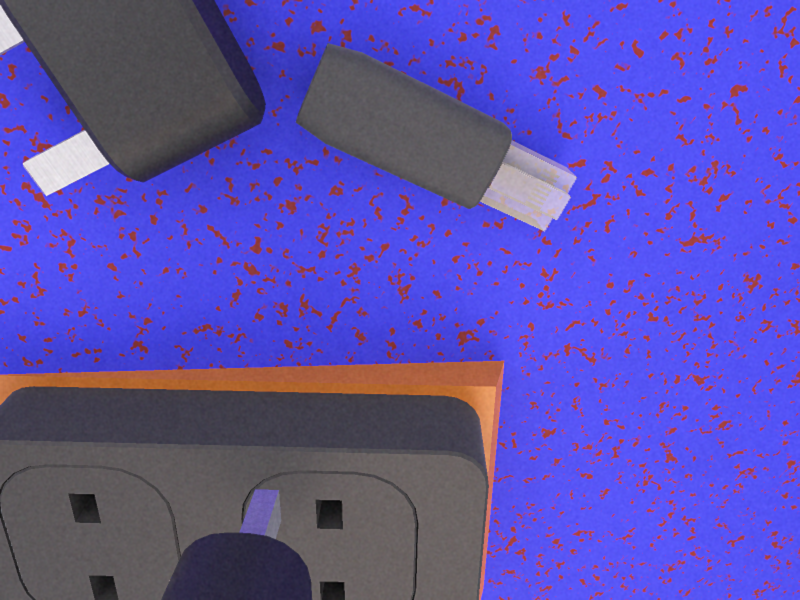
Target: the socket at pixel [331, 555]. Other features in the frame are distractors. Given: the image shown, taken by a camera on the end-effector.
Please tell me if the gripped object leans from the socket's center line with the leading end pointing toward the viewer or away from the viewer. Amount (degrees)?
Away, 3 degrees
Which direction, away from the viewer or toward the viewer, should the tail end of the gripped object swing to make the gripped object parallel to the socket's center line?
Away
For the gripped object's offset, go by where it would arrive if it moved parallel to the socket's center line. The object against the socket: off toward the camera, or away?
toward the camera
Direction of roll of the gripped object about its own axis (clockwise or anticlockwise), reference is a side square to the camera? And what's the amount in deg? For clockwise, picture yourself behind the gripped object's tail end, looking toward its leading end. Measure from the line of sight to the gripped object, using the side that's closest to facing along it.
Anticlockwise, 16 degrees
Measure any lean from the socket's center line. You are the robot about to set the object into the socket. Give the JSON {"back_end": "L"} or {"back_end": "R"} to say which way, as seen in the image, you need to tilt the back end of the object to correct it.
{"back_end": "R"}
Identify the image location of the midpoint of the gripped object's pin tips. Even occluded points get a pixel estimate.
[273, 553]
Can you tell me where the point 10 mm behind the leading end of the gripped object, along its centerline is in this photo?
[260, 597]
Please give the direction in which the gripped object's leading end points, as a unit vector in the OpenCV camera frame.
[0.04, -0.39, 0.92]
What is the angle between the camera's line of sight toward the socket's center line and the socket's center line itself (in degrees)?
46 degrees
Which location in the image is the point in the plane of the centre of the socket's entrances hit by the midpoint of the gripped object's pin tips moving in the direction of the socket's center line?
[286, 496]
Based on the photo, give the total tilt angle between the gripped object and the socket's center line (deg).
4 degrees
